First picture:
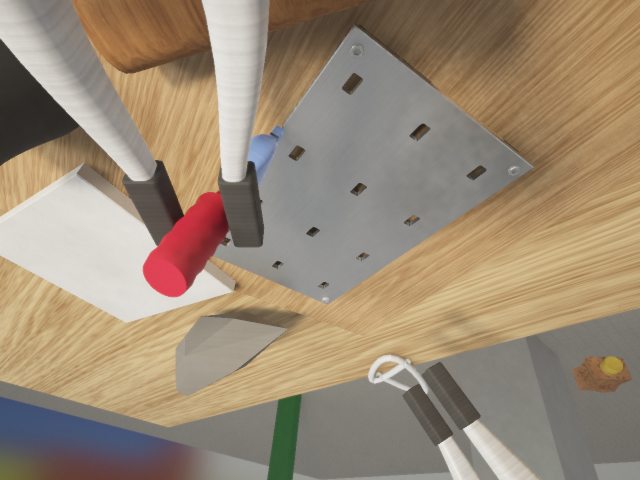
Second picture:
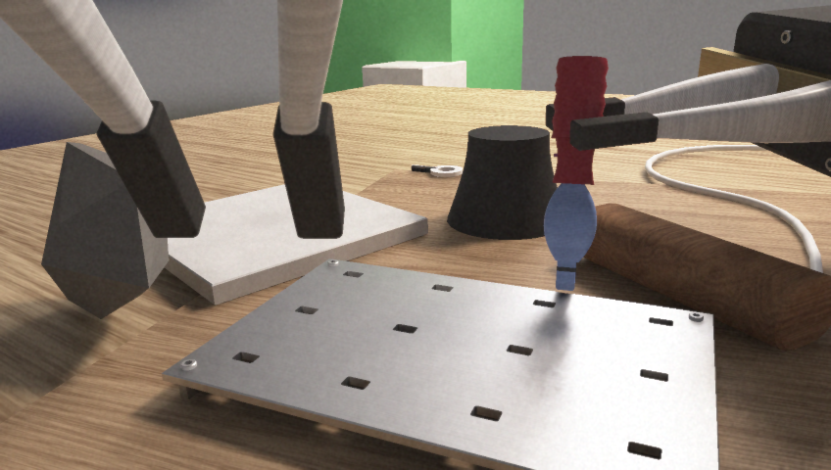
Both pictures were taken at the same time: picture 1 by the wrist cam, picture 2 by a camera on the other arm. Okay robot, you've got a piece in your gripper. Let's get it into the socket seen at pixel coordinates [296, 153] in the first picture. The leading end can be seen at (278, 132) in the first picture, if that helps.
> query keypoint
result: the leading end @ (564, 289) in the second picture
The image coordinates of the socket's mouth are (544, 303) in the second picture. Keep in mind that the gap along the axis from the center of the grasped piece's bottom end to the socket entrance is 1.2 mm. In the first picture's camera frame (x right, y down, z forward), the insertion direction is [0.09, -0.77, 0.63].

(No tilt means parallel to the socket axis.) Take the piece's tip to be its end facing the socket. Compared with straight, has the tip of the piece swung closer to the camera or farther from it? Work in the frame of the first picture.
farther
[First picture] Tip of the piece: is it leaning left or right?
Right.
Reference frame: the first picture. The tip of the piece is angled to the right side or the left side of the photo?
It is angled to the right side.
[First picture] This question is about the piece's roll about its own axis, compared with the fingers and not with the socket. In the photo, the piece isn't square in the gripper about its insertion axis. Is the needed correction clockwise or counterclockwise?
Counterclockwise
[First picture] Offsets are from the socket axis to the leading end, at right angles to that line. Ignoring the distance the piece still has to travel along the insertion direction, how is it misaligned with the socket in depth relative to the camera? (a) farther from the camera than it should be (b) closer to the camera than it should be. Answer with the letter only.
b
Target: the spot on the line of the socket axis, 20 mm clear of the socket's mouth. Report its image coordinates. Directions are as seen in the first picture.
(291, 185)
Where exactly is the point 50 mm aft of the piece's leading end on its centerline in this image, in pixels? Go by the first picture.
(221, 206)
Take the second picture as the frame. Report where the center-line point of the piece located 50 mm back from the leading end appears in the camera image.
(575, 150)
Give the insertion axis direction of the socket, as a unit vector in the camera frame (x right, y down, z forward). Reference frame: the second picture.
[0.03, 0.94, 0.34]
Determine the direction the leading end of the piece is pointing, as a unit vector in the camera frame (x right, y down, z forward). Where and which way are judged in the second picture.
[-0.05, 0.99, 0.12]
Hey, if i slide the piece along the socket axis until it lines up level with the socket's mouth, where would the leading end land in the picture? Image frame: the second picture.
(564, 292)
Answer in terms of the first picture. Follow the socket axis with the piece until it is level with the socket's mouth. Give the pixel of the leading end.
(278, 131)
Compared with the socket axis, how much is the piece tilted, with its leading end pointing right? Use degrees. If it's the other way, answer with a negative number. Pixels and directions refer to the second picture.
-1
